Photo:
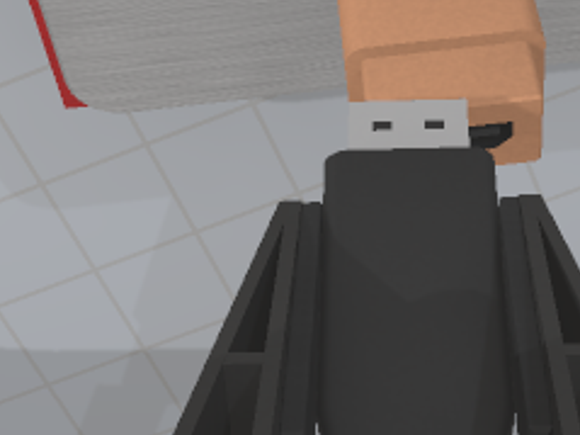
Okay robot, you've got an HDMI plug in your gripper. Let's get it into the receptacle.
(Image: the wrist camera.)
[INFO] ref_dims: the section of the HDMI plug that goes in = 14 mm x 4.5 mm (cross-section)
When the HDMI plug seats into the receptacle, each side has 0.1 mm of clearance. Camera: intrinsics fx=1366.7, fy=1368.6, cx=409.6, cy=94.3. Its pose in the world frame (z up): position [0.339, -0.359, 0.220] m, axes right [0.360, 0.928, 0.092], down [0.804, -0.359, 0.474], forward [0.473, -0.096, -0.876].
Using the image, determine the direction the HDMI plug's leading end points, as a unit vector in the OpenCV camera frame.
[-0.02, -0.73, 0.69]
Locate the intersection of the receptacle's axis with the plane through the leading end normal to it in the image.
(459, 152)
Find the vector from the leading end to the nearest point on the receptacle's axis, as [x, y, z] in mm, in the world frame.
[9.5, 3.4, -2.7]
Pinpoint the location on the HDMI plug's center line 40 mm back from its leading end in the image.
(415, 404)
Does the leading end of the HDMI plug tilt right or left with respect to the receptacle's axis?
Right
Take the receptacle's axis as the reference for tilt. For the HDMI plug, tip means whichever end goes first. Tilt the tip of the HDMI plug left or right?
Left
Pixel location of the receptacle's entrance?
(456, 140)
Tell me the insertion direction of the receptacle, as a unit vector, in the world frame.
[-0.30, 0.09, -0.95]
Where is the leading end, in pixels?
(408, 111)
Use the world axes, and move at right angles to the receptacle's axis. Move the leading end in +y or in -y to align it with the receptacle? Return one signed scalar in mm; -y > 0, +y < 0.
-3.4
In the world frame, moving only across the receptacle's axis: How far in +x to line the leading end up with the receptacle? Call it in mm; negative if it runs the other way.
9.5
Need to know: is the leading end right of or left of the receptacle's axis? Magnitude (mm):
Left, 5.4 mm
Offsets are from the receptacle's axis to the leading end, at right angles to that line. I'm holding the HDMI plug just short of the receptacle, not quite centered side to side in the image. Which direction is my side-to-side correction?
Rightward.
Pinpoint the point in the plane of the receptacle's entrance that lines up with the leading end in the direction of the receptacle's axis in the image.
(406, 99)
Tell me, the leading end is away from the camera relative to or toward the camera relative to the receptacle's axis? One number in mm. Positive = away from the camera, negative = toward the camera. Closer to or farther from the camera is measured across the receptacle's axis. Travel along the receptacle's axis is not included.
-9.0
